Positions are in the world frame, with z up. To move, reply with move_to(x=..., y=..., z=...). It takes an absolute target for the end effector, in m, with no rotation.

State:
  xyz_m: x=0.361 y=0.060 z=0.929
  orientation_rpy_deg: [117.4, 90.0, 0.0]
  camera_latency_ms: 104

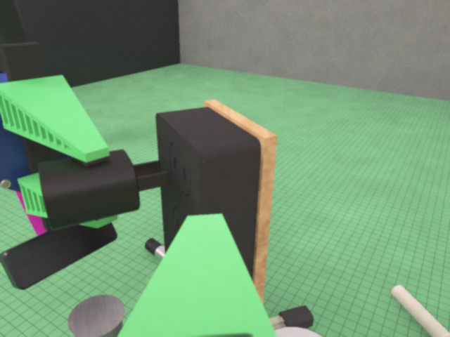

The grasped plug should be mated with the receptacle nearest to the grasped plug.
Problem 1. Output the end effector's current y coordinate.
0.060
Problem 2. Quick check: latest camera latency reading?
104 ms
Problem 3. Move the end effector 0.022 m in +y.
move_to(x=0.361, y=0.082, z=0.929)
